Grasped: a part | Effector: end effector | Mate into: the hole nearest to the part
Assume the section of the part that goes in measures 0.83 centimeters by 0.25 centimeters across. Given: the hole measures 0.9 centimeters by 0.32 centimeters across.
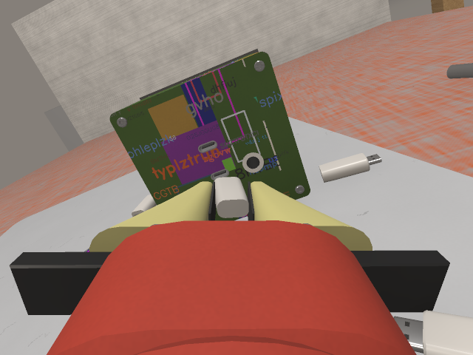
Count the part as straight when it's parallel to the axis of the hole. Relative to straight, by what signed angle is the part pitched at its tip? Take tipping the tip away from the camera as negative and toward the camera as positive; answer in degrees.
-2°
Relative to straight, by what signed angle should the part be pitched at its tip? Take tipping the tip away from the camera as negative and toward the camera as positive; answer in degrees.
+2°
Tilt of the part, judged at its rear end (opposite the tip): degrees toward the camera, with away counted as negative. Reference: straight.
2°
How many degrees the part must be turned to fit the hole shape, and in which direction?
21° counterclockwise
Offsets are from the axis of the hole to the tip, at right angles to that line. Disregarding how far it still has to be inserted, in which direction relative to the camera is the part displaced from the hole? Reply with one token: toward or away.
toward
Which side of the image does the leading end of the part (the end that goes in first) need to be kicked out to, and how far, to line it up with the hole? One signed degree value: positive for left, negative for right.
-6°
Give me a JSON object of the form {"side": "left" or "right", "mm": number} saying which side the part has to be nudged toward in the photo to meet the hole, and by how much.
{"side": "left", "mm": 3}
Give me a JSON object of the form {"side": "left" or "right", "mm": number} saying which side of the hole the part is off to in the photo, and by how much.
{"side": "right", "mm": 3}
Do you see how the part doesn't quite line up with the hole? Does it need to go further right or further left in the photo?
It needs to go further left.
